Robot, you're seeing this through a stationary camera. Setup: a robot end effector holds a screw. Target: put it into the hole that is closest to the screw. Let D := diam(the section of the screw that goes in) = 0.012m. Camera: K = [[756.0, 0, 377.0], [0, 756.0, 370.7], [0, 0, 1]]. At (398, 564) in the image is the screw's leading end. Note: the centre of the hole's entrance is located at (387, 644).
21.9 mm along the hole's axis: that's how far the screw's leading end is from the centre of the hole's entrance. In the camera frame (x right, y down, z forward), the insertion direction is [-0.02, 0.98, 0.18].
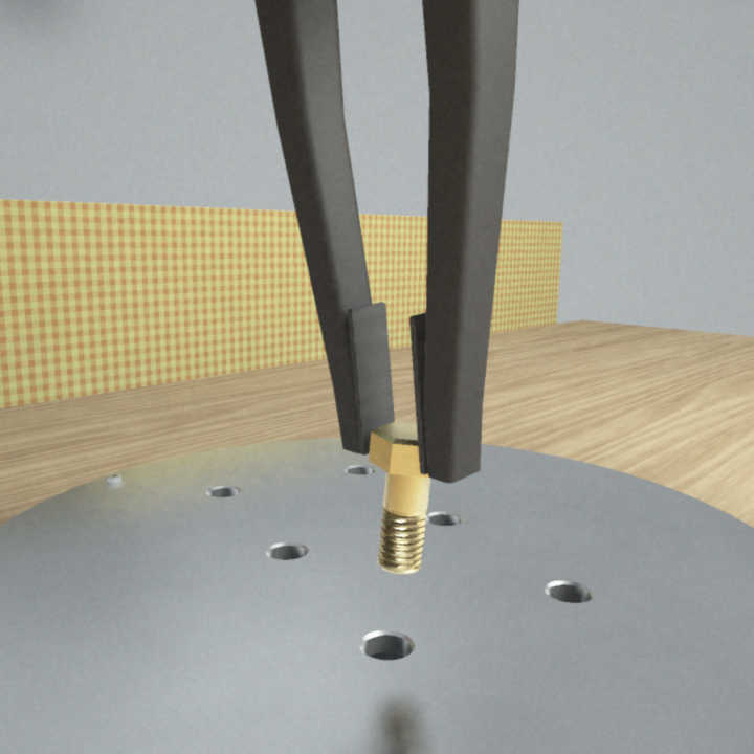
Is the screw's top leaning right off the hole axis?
yes

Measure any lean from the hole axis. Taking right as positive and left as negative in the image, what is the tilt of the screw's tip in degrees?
-4.6°

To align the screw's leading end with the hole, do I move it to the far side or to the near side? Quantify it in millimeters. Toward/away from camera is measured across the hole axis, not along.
near side, 2.6 mm

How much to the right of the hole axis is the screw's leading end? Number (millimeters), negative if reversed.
2.7
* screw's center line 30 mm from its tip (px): (410, 457)
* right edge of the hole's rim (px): (411, 645)
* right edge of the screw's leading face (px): (420, 567)
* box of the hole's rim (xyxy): [362, 632, 411, 658]
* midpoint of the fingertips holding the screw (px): (407, 458)
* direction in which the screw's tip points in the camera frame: [-0.10, 0.98, 0.18]
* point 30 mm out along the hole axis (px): (389, 539)
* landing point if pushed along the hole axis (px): (397, 640)
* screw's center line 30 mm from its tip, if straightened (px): (401, 456)
